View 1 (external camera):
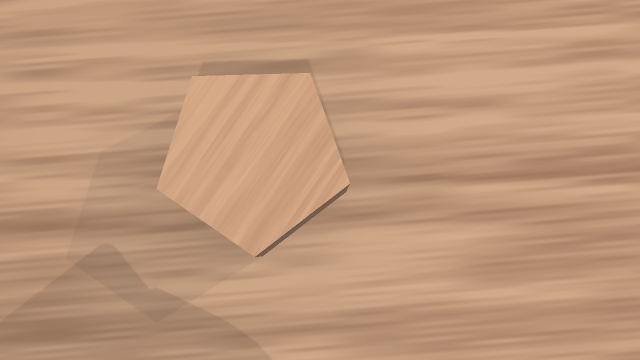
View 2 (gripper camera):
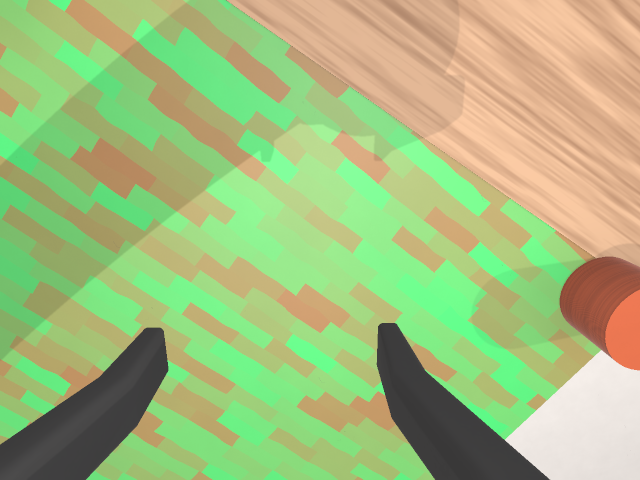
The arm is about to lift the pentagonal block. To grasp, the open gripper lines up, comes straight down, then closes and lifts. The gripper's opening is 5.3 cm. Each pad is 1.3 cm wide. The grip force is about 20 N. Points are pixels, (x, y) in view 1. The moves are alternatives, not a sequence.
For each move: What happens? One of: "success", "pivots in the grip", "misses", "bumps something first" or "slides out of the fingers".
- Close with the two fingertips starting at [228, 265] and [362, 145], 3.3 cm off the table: misses
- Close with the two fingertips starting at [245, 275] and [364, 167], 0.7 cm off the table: success
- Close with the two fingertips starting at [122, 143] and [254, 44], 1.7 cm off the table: slides out of the fingers
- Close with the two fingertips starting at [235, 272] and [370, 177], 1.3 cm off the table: success
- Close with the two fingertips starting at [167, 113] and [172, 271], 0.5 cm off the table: slides out of the fingers
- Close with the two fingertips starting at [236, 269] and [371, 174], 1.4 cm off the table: success
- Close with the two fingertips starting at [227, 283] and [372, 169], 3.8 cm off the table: misses
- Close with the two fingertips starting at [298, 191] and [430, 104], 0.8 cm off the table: bumps something first
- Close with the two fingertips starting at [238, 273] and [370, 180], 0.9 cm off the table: success
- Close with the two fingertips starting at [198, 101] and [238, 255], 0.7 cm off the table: bumps something first
